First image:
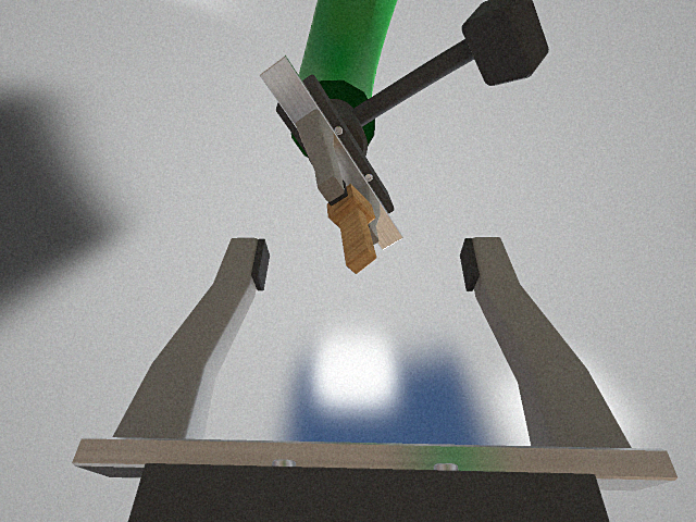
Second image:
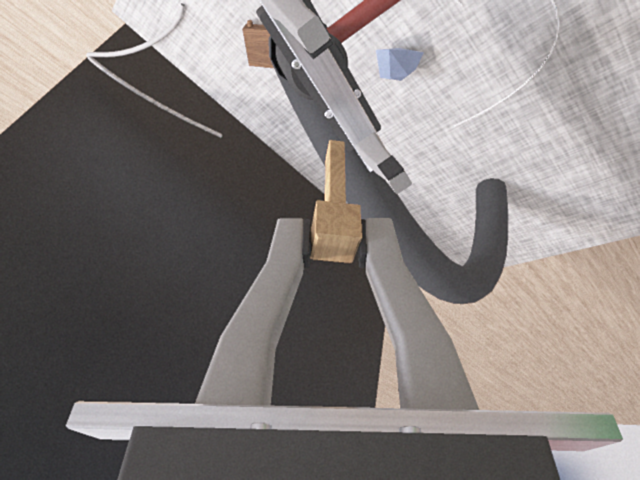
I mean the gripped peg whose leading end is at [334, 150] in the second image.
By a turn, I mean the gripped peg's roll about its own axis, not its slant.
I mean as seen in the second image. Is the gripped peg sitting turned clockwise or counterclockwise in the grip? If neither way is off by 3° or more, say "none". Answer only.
Clockwise
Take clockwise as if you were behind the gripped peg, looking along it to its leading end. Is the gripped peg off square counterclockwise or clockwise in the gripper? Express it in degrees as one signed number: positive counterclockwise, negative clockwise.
-10
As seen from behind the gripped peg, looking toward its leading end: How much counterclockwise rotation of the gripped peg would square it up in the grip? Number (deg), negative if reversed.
10
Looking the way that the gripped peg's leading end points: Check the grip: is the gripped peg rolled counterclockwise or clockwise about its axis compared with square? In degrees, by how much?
Clockwise, 10°
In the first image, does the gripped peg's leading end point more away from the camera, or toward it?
Toward
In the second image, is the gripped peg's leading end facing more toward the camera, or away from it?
Away
